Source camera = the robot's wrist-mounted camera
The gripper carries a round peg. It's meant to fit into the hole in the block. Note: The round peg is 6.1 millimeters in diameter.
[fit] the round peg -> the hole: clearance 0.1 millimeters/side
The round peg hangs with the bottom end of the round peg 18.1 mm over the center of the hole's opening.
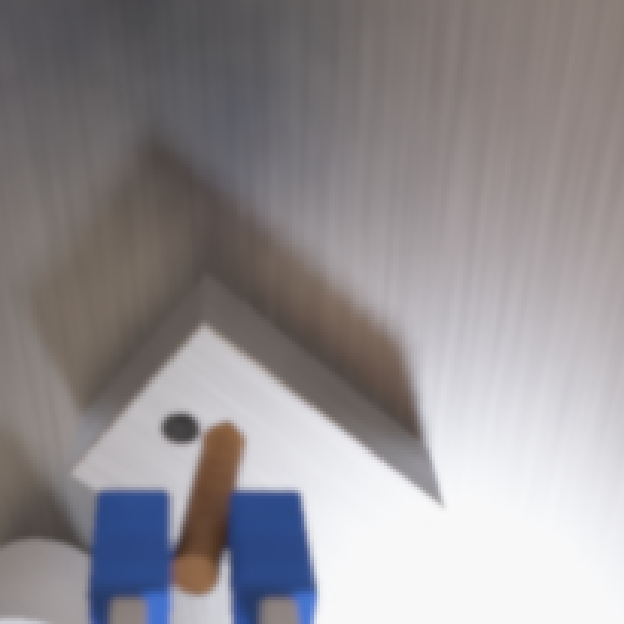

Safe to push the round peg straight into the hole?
No. Tilt the round peg's tail end 6° to the right, pivoting on its tip. Move the round peg 7.0 mm to the left and 12.6 mm away from the viewer. Then guide it straight in.
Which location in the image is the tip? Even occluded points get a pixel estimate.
[227, 427]
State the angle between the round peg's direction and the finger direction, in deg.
10
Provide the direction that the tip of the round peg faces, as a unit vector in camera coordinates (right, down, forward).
[0.15, -0.61, 0.78]
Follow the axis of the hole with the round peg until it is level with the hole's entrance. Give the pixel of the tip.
[229, 364]
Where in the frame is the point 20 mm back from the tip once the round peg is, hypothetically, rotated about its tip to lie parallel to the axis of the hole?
[224, 514]
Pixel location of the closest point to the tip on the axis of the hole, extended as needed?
[173, 495]
